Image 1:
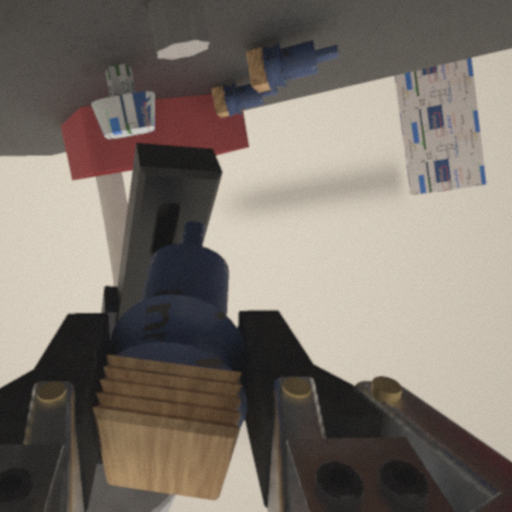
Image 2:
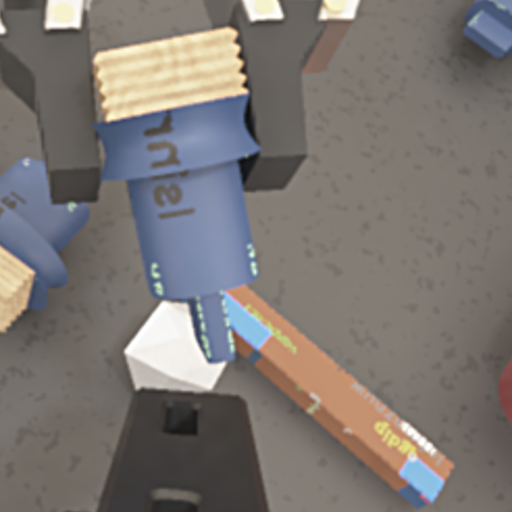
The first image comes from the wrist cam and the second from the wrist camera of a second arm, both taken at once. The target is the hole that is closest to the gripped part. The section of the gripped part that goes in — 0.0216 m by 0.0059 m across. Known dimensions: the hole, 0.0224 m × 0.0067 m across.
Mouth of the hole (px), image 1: (166, 232)
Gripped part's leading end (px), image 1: (193, 246)
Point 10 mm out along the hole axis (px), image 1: (170, 253)
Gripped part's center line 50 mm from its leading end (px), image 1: (170, 407)
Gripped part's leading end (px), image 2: (214, 349)
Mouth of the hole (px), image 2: (181, 416)
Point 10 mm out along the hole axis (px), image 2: (185, 367)
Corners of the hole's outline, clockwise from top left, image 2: (167, 401), (198, 403), (198, 435), (162, 432)
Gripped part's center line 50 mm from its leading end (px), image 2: (167, 108)
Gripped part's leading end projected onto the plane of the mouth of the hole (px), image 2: (210, 412)
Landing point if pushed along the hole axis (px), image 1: (186, 220)
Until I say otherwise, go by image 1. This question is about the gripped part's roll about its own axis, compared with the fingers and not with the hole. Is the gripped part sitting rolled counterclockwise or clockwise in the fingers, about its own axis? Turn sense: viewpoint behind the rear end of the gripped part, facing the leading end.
Clockwise
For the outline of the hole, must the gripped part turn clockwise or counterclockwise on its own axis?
Clockwise
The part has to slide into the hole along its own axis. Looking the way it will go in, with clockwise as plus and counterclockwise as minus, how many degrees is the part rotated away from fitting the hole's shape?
-8°
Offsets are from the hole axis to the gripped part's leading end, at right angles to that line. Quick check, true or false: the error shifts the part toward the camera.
True
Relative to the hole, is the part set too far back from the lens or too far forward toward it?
Too far forward toward the lens, 3.2 mm.
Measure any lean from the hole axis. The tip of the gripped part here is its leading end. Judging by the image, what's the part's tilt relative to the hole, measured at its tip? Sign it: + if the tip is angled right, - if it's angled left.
16°
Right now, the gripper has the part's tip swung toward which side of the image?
Right
